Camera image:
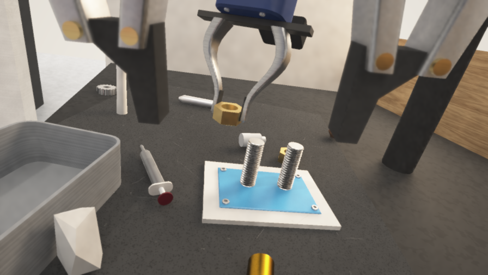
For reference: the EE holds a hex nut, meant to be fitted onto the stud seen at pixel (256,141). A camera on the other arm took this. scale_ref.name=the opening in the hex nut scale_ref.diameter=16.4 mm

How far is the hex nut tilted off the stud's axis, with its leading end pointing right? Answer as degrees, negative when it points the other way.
0.4
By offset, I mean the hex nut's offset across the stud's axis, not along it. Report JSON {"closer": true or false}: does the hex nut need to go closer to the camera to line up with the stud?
{"closer": true}
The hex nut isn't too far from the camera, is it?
Yes, it is.
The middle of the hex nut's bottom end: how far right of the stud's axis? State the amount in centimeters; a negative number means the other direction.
-3.1
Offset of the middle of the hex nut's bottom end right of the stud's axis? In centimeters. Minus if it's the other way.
-3.1
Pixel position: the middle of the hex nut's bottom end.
(227, 120)
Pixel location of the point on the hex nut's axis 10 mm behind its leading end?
(229, 110)
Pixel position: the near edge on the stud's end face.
(256, 144)
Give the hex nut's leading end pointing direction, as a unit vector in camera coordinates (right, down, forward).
[-0.17, 0.89, 0.43]
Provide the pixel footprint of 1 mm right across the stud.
1.1
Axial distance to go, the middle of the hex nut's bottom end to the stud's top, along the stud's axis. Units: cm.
1.0 cm
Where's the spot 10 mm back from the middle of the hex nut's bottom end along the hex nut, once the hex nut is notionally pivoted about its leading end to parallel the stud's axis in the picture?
(229, 110)
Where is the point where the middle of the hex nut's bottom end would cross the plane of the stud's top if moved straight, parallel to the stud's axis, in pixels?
(226, 129)
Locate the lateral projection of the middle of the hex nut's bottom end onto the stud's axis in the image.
(258, 131)
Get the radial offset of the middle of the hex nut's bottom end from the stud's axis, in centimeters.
3.4 cm
